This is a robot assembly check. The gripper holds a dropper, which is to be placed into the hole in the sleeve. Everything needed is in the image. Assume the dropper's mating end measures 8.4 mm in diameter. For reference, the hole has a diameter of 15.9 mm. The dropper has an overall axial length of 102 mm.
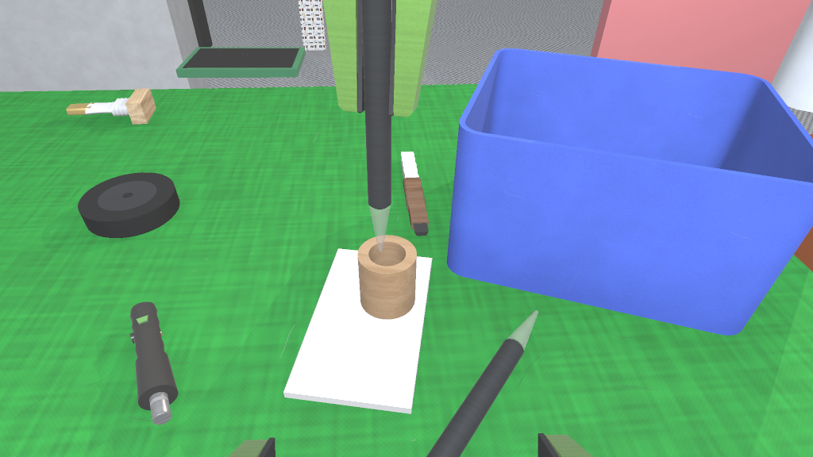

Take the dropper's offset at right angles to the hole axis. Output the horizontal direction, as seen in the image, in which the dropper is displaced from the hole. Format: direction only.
left

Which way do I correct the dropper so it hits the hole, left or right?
right

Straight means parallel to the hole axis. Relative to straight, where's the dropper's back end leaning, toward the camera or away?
It's leaning away from the camera.

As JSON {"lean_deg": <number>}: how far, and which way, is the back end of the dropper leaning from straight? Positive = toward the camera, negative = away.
{"lean_deg": -2.0}

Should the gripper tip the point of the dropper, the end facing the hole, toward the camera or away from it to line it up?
Away from it
